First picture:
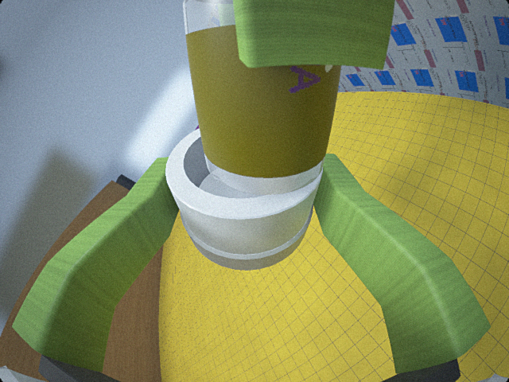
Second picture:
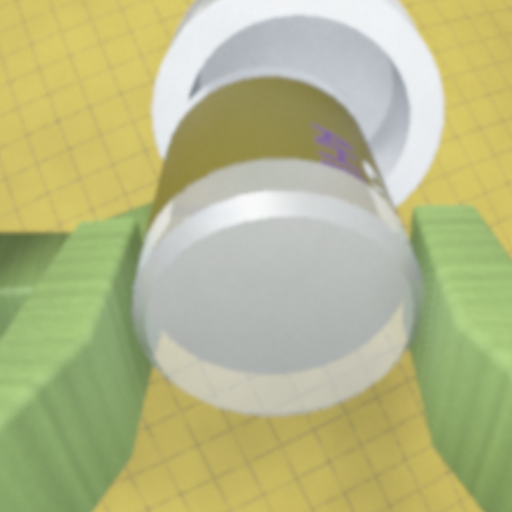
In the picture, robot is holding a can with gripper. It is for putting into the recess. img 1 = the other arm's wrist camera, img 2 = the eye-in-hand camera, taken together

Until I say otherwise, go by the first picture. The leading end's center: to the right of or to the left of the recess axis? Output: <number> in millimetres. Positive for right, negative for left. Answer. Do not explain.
7.5

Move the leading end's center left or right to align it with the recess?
left

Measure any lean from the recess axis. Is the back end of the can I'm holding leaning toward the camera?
No.

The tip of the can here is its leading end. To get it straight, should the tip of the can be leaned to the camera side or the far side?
Lean it 3.4° to the far side.

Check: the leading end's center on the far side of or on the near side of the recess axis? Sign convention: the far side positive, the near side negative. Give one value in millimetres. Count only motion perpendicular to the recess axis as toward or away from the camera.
-5.5
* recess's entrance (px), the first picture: (243, 151)
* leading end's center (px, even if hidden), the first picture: (264, 158)
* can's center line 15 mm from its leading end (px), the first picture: (265, 117)
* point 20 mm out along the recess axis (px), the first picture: (240, 100)
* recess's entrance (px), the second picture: (298, 123)
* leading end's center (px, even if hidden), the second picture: (266, 155)
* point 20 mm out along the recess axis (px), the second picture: (301, 169)
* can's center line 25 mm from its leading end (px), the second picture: (271, 222)
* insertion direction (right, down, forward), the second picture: [-0.03, -0.69, 0.73]
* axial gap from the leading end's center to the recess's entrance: 1.2 mm
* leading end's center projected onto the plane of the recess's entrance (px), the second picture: (266, 153)
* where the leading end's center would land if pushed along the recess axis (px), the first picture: (264, 160)
